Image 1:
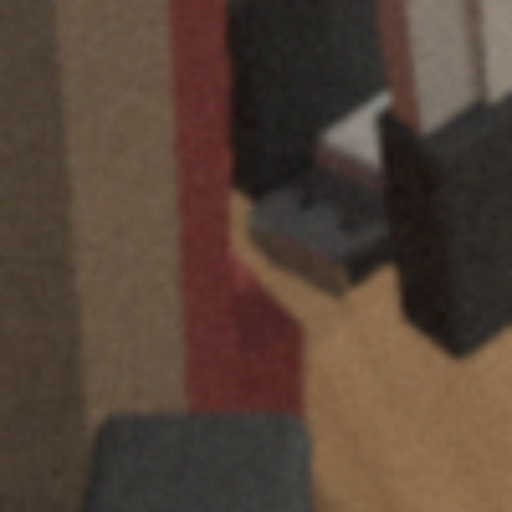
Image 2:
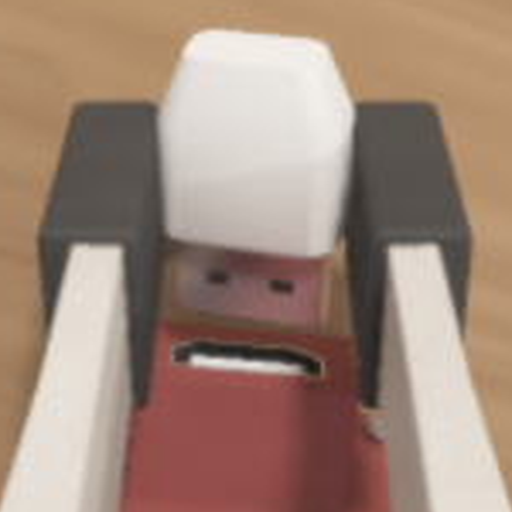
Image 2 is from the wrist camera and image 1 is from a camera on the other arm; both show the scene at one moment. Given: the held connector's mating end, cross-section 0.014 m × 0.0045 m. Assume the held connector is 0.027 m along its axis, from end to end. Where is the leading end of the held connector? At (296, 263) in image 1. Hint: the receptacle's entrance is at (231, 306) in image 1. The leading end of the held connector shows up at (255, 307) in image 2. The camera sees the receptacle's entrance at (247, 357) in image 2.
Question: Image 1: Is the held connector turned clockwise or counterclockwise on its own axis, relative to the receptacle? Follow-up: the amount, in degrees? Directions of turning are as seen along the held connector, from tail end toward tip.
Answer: Clockwise, 15°
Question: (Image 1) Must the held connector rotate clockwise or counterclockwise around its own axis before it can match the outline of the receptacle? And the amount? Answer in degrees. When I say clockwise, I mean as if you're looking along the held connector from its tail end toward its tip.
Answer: Counterclockwise, 15°
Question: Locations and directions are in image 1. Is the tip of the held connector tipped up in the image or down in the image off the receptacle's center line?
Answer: Down
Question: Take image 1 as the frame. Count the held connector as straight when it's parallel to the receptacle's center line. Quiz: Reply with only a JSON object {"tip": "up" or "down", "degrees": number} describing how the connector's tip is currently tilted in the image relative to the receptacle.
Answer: {"tip": "down", "degrees": 10}
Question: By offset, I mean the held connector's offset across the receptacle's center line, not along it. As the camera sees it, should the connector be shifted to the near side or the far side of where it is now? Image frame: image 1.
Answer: the far side
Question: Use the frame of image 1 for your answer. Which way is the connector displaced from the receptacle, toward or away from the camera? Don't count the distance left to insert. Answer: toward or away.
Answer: toward
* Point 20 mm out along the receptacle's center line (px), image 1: (427, 218)
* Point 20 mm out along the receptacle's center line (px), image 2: (270, 169)
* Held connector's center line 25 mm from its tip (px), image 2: (255, 68)
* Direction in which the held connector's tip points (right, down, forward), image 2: [0.00, 0.87, 0.49]
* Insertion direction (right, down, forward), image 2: [-0.11, 0.92, 0.37]
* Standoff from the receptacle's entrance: 6.4 mm
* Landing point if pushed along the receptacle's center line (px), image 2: (248, 365)
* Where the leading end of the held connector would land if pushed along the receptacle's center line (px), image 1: (231, 292)
